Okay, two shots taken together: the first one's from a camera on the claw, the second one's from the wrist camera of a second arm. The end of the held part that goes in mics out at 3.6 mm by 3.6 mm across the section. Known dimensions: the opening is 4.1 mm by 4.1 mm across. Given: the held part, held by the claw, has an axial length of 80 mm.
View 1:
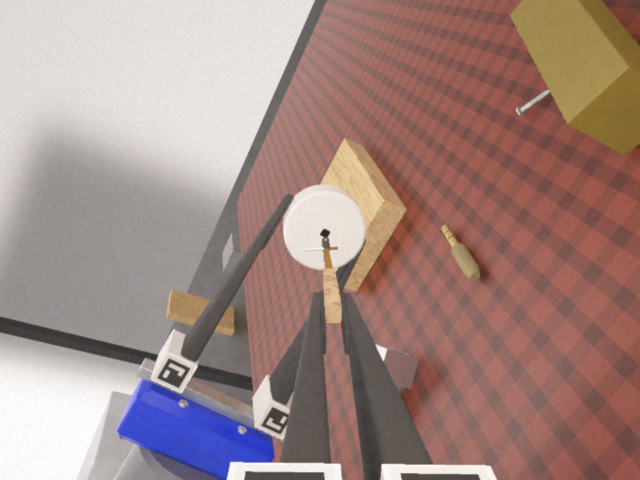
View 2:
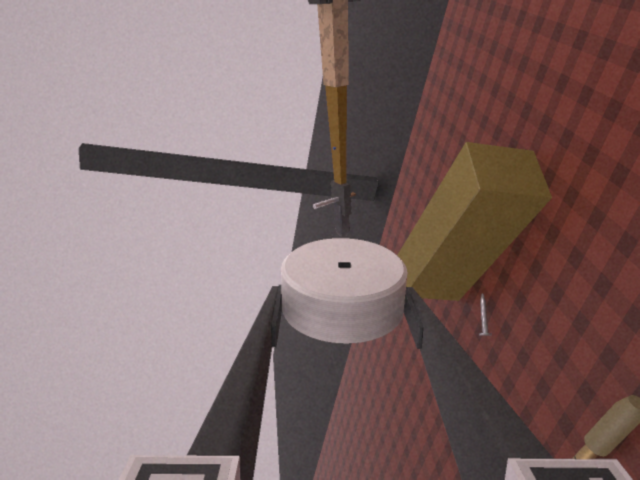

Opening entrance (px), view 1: (325, 233)
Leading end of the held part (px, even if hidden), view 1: (325, 240)
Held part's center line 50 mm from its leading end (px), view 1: (329, 279)
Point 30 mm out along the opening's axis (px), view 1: (331, 254)
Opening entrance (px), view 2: (344, 265)
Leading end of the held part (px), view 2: (342, 235)
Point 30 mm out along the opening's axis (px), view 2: (347, 177)
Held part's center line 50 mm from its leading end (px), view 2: (335, 70)
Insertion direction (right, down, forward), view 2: [-0.01, 0.90, 0.44]
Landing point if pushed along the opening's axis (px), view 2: (341, 265)
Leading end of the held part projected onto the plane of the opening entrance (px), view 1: (323, 233)
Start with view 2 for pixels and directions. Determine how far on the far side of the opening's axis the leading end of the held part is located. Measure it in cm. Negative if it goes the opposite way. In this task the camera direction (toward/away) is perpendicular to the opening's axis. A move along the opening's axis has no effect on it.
-0.05
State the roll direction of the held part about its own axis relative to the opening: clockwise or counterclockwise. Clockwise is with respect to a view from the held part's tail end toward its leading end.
Counterclockwise
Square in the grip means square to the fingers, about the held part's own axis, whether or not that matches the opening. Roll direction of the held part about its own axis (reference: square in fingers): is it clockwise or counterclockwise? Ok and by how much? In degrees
Can't tell exactly from this view: probably between 12° clockwise and 21° counterclockwise. I'd look again from closer, or from another side.
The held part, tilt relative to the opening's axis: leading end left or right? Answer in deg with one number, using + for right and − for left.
4
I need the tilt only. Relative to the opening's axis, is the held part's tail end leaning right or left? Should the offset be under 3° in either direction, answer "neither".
Left
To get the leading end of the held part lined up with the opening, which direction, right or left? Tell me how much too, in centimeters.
Right, 0.09 cm
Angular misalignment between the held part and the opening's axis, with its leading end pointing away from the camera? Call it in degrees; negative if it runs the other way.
1
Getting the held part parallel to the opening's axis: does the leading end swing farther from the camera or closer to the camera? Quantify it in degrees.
Closer, 1°
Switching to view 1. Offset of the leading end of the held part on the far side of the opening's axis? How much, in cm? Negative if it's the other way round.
-0.05
